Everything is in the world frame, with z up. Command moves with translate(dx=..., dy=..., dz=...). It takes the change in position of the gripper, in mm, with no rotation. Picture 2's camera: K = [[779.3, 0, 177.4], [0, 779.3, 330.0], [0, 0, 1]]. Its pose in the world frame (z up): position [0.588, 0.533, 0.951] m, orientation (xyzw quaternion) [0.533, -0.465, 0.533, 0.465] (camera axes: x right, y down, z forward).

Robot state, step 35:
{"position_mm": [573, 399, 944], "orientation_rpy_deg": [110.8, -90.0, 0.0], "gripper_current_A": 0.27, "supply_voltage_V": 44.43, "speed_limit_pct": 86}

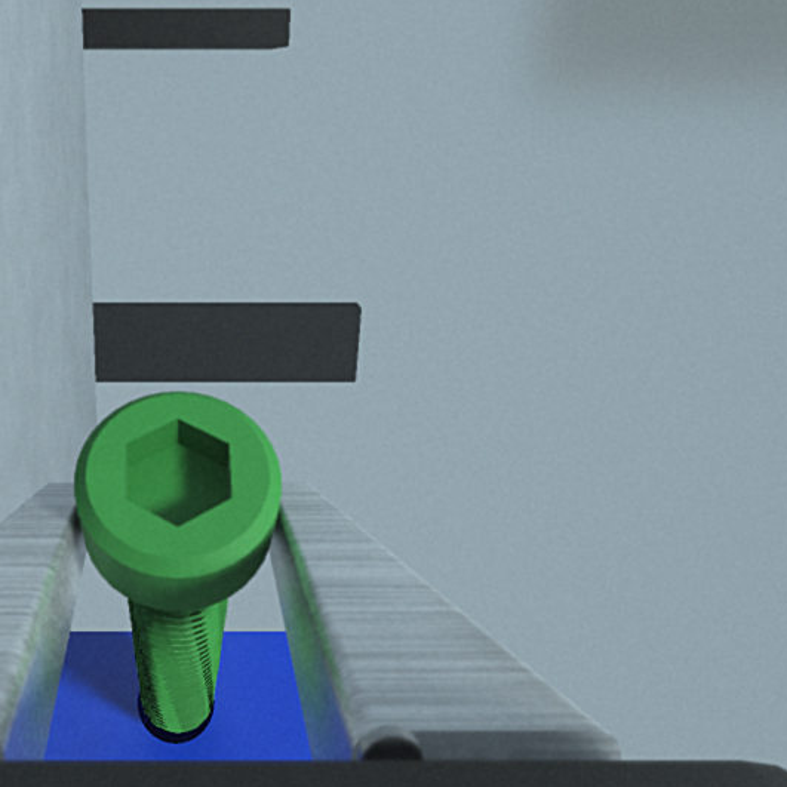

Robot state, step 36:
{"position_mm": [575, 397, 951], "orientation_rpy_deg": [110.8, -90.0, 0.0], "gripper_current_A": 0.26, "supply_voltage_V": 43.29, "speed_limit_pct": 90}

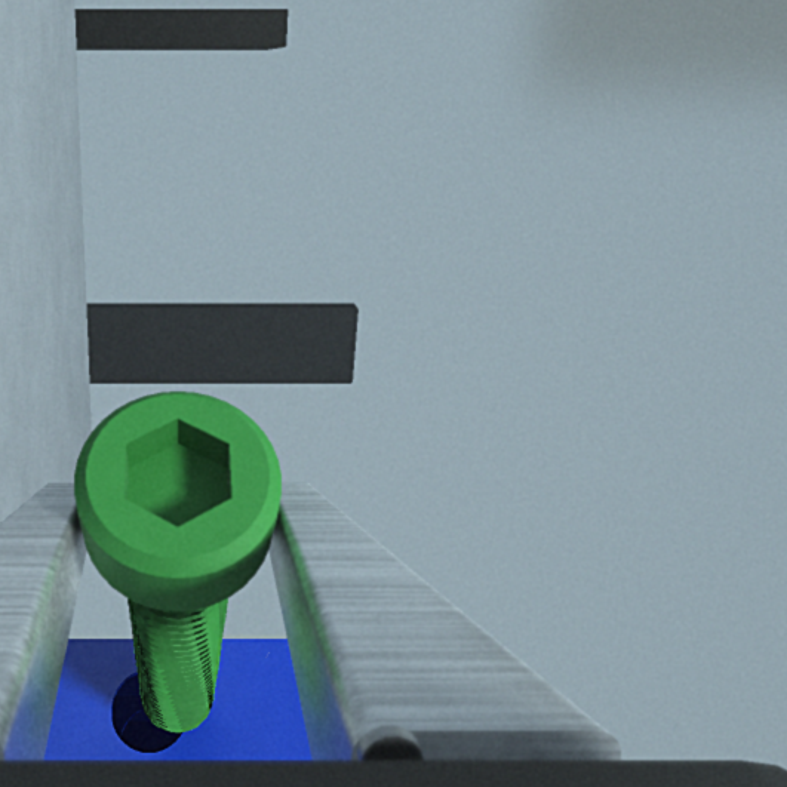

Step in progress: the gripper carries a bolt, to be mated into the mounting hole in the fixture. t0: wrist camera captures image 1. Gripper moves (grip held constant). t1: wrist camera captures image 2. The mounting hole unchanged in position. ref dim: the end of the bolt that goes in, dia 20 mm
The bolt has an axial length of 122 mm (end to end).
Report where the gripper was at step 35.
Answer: [573, 399, 944]
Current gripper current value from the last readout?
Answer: 0.26 A
